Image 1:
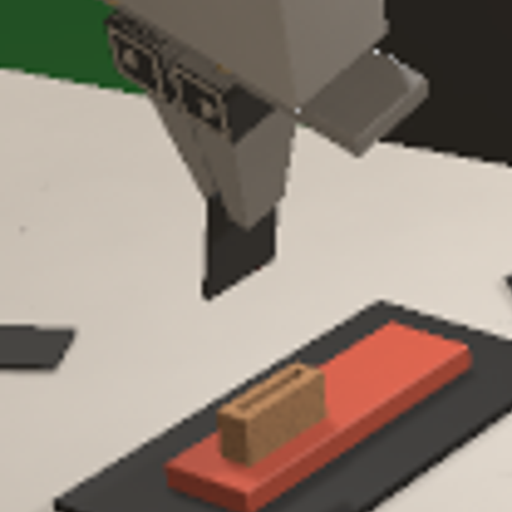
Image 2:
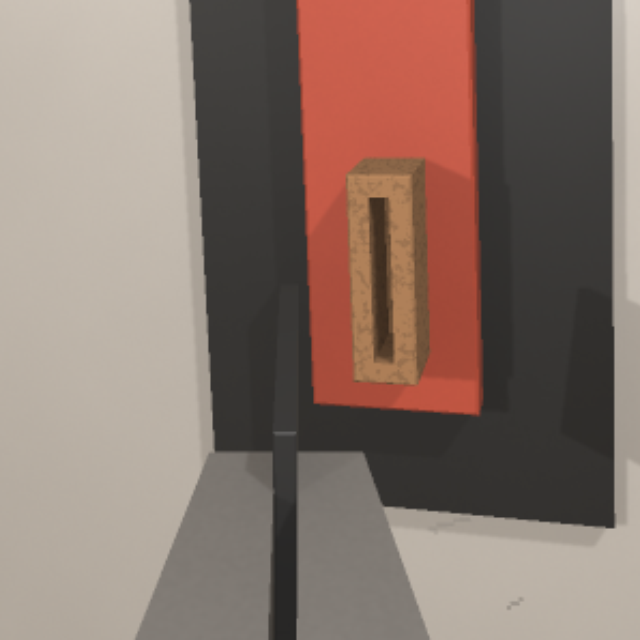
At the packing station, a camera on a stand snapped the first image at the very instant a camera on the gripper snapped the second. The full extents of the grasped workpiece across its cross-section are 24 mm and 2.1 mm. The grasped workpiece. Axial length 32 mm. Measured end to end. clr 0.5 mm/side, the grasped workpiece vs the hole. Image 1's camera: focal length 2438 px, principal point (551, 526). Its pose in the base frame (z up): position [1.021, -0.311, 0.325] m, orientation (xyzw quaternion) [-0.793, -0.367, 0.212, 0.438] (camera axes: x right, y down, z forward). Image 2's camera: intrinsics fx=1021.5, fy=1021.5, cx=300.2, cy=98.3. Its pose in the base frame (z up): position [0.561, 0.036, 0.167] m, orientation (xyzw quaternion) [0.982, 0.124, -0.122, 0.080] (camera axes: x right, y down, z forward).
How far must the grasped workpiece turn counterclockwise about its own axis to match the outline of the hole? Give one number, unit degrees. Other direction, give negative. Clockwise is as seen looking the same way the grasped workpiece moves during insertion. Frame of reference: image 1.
3
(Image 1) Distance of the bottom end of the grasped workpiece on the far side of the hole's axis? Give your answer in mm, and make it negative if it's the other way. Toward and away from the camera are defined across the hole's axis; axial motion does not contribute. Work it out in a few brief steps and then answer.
Image 1: leading end at (238, 279), hole at (270, 390)
Image 2: leading end at (289, 378), hole at (381, 281)
Let g be the gap along the axis, d the offset away from image 1's camera, and s the offset to the right in image 1
s ≈ -5.6 mm
In image 1 it looks 28.3 mm out along the axis: 0.88 g + 0.47 d = 28.3
In image 2 it looks -3.2 mm across the axis (right is positive): -0.96 d + 0.27 s = -3.2
Solving: g = 31.2 mm, d = 1.8 mm
Answer: 1.8
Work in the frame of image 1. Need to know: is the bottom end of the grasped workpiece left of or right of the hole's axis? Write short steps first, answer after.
Leading end at (238, 279), hole at (270, 390)
Gap along the axis ≈ 31.2 mm
Pushed straight in, it lands at (248, 388)
Its miss has a component of 21.9 px left
Scale that way ≈ 3.89 px/mm
Offset = 21.9 / 3.89 = 5.6 mm
Answer: Left
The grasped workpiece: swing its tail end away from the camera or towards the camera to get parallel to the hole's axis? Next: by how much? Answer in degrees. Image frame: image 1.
14° away
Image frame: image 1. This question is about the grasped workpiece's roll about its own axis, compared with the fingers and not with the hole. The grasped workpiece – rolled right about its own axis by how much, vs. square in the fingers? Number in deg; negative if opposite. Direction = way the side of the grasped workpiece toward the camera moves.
0
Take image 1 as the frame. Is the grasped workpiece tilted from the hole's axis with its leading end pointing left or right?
Left
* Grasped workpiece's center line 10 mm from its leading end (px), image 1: (240, 248)
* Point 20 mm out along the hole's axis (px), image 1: (264, 320)
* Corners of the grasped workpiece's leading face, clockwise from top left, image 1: (202, 298), (268, 257), (274, 261), (208, 302)
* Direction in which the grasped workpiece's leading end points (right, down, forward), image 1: [-0.14, 0.70, 0.70]
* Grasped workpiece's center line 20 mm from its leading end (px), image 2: (287, 476)
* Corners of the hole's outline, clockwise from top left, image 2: (367, 197), (389, 197), (394, 364), (373, 363)
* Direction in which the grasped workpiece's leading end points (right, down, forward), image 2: [0.00, -0.22, 0.98]
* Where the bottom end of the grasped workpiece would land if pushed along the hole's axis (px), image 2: (346, 296)
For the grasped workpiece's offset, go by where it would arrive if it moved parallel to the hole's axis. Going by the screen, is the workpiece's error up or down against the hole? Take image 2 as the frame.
The error is down on the screen.
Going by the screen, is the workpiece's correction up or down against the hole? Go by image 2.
The correction is up on the screen.
